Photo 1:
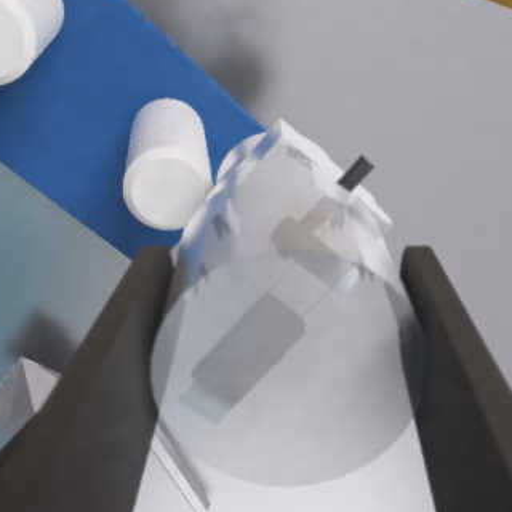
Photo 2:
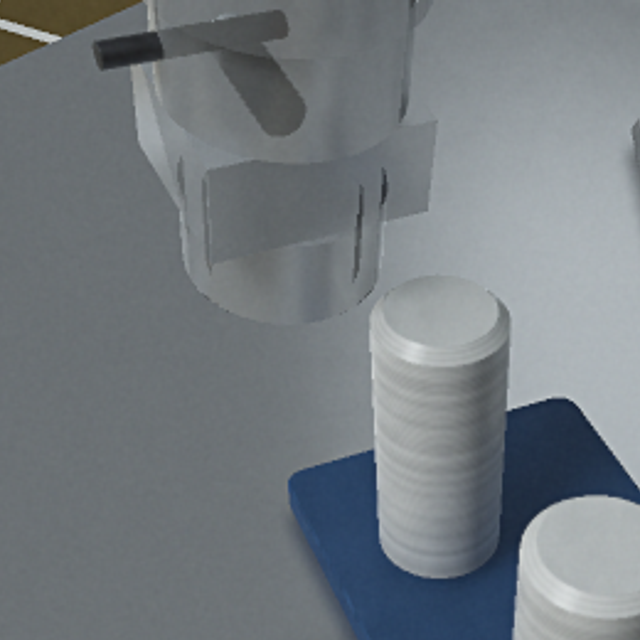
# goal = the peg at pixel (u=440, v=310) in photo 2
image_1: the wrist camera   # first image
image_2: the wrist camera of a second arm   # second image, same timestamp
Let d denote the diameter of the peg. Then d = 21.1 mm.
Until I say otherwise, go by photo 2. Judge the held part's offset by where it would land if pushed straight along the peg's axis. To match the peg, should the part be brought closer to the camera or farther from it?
Closer

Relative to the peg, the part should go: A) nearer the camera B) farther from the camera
A

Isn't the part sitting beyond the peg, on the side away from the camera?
Yes

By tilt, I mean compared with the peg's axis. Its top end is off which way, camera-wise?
Toward the camera.

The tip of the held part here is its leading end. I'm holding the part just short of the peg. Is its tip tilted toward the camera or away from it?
Away from the camera.

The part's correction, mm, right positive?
22.9 mm

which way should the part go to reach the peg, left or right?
right

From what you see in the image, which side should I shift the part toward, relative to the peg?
The right

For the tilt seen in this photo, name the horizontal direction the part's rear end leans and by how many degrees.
Right, 5°

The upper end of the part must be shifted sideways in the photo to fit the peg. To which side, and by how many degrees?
Left, 5°

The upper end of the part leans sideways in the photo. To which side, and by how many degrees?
Right, 5°
